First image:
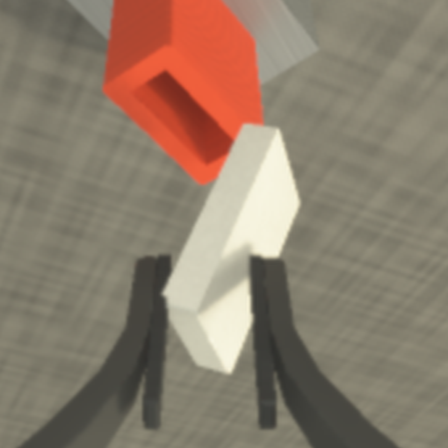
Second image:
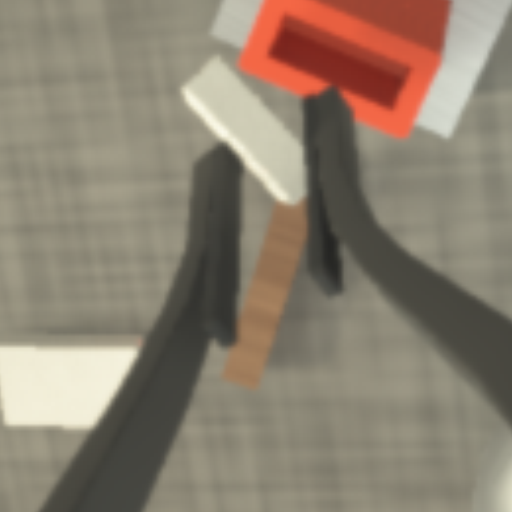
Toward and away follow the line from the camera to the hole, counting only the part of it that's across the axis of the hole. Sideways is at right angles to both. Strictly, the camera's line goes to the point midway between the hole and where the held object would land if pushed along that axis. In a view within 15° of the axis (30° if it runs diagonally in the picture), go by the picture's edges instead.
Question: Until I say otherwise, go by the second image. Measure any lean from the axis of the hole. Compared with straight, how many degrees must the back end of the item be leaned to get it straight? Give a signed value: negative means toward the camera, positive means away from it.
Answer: +27°
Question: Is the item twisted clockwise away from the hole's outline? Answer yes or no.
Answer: Yes
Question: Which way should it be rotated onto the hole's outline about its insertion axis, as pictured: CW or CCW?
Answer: CCW
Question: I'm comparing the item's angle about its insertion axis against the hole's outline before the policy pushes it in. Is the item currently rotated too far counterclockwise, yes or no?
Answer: No.
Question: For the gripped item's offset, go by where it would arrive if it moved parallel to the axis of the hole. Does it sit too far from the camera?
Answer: Yes.
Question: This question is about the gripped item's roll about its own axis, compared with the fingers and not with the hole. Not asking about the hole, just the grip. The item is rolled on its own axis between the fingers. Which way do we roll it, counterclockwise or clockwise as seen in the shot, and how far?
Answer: Clockwise, 16°
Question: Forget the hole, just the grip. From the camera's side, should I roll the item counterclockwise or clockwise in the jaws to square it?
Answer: clockwise
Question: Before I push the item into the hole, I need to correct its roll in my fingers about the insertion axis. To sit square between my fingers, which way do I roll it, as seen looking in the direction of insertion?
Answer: Clockwise
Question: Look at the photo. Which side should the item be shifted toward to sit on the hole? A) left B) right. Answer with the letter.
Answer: B
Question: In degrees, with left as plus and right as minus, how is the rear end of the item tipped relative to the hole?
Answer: -2°
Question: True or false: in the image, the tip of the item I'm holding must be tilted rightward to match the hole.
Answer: True
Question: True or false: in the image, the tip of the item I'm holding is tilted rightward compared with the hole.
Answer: False
